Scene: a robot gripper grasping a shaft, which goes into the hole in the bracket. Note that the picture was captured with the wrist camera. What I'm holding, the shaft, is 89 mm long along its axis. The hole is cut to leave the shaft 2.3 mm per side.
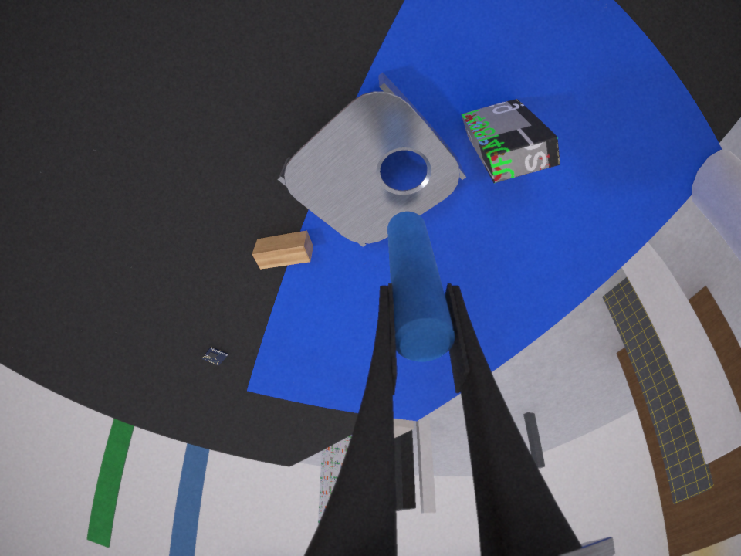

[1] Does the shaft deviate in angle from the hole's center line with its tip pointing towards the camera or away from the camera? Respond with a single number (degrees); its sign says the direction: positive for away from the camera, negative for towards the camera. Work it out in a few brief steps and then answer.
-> Tip at (406, 227)
50 mm back along its center line: (415, 278)
If it were straight, that would be at (414, 297)
The difference has a component of 15.9 px towards the camera
At about 1.49 px/mm, that's 15.9 / 1.49 = 10.7 mm
Its tail end leans asin(10.7 / 50) = 12° that way, so its tip points away from the camera
=> 12

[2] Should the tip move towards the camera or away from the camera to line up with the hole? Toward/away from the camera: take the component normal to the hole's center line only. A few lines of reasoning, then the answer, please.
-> Tip at (406, 227), hole at (403, 172)
Gap along the axis ≈ 15.2 mm
Pushed straight in, it lands at (404, 211)
Its miss has a component of 38.9 px away from the camera
Scale that way ≈ 1.48 px/mm
Offset = 38.9 / 1.48 = 26.3 mm
=> Towards
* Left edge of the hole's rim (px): (380, 175)
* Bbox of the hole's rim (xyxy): [380, 151, 427, 191]
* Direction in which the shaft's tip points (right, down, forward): [0.01, -0.58, 0.82]
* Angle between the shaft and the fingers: 9 degrees
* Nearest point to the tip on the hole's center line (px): (406, 186)
